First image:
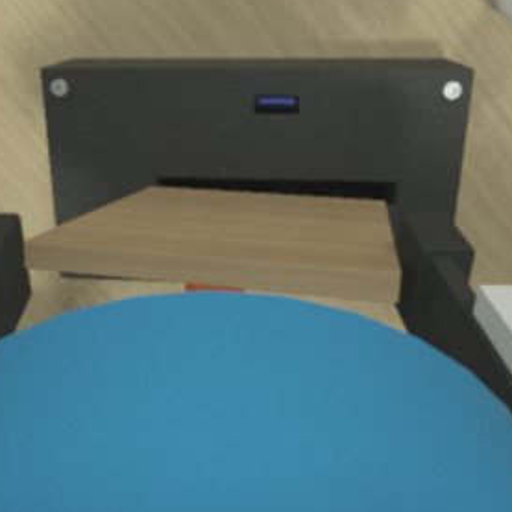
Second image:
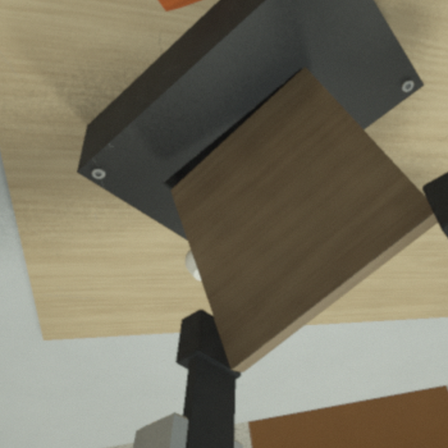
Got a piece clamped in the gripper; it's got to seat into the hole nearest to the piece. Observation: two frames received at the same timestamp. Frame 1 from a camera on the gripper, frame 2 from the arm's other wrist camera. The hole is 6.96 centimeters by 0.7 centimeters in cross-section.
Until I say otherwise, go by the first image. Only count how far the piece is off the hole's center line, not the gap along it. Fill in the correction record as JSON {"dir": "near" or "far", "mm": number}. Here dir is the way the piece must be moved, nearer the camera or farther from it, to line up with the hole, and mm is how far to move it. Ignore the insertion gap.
{"dir": "near", "mm": 1.8}
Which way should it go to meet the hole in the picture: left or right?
Right
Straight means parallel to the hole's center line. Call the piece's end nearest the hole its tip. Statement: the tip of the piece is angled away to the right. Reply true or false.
true
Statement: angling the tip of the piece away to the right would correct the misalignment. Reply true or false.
false
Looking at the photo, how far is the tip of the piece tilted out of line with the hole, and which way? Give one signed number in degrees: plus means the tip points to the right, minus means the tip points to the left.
7°
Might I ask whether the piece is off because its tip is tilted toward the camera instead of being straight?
No
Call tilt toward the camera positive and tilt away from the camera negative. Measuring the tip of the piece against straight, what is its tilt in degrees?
-8°
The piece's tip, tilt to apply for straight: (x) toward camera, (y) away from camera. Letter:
x
